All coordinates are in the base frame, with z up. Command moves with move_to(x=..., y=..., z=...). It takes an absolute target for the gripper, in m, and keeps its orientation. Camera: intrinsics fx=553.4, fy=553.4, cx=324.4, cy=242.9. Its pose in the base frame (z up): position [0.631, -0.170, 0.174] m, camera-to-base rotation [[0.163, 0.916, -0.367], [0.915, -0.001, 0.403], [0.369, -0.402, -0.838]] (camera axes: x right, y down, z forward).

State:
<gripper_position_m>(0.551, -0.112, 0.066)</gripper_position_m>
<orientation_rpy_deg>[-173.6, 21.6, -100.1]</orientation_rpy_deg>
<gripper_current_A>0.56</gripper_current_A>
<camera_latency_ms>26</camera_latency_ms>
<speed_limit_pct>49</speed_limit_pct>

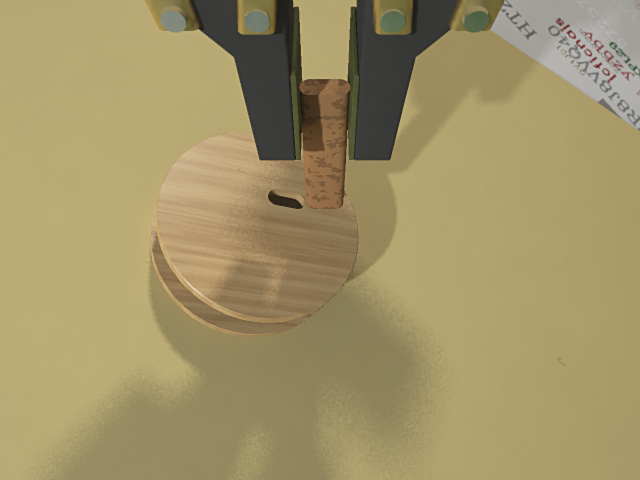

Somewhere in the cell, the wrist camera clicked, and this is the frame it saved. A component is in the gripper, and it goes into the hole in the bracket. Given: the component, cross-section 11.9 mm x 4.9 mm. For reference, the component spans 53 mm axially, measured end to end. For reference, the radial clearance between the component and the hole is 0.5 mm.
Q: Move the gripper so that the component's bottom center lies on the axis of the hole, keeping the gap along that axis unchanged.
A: move_to(x=0.545, y=-0.121, z=0.066)

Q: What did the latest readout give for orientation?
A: [-173.6, 21.6, -100.1]

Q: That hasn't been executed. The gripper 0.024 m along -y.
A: move_to(x=0.551, y=-0.136, z=0.066)
